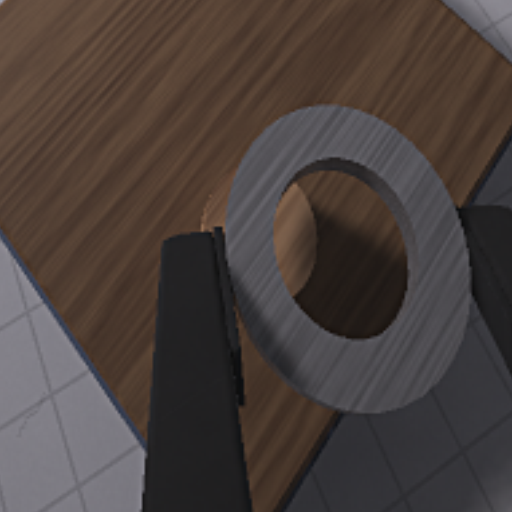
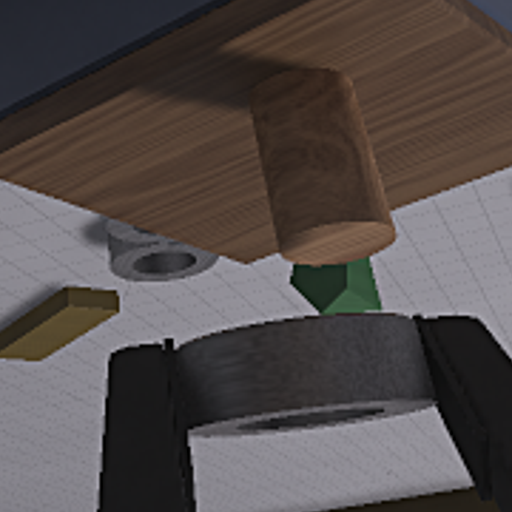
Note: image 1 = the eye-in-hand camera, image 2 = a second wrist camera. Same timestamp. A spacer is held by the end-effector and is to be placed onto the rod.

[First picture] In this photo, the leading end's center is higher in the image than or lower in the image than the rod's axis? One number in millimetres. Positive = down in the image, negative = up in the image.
2.6

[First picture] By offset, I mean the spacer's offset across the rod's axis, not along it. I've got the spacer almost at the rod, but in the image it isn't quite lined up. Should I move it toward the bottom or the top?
top

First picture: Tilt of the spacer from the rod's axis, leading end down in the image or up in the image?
Down

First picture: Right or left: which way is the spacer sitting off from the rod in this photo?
right
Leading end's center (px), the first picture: [338, 252]
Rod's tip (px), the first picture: [260, 231]
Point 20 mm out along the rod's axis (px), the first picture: [271, 226]
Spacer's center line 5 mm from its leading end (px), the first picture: [342, 246]
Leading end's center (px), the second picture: [293, 337]
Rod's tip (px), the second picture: [337, 244]
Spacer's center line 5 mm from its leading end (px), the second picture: [302, 386]
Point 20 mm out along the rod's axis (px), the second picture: [383, 426]
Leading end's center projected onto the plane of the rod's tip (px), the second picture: [274, 241]
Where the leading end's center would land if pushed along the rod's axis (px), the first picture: [327, 253]
